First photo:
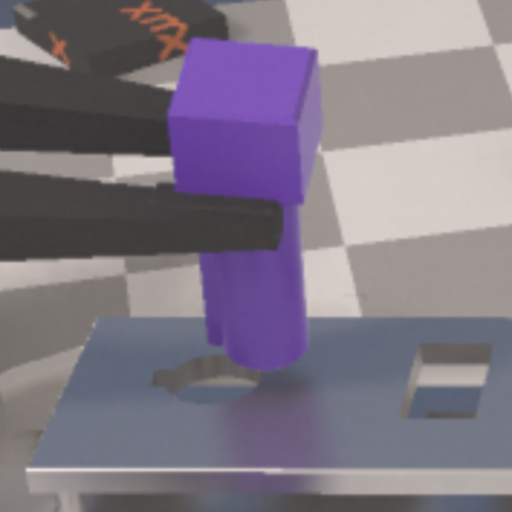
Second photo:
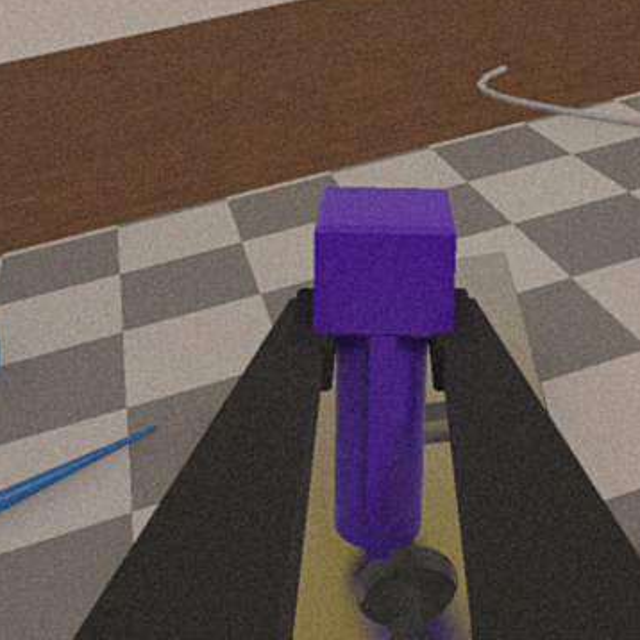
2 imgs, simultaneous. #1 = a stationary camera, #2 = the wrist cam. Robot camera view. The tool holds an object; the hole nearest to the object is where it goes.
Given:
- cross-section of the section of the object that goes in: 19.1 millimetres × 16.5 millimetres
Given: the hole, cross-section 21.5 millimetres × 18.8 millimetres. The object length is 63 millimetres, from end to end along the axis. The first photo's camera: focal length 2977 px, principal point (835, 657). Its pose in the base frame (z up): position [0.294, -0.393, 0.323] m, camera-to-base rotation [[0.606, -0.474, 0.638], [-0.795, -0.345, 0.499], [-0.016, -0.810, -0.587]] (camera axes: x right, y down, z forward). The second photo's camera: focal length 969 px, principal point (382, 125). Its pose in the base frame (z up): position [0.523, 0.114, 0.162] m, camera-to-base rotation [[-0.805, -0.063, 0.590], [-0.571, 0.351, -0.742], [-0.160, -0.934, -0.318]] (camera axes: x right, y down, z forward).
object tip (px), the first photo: (266, 345)
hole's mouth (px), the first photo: (213, 378)
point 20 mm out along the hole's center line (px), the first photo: (198, 287)
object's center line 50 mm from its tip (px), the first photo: (248, 136)
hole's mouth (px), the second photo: (406, 584)
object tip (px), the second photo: (377, 525)
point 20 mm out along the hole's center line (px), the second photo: (388, 493)
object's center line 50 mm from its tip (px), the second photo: (383, 275)
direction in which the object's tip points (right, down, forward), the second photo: [-0.02, 0.97, 0.23]
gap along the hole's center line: 5 mm
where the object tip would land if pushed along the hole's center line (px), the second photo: (381, 546)
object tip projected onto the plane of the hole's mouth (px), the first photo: (269, 367)

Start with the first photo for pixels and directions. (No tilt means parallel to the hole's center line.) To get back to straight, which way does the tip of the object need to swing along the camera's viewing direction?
Toward the camera

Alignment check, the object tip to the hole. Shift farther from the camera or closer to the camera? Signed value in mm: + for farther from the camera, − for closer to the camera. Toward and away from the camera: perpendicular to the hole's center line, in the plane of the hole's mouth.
-2

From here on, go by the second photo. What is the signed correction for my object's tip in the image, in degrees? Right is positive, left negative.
11°

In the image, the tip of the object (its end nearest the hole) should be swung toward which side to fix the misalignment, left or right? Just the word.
right

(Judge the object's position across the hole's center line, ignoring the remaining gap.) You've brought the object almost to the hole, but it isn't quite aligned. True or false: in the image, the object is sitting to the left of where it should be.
True
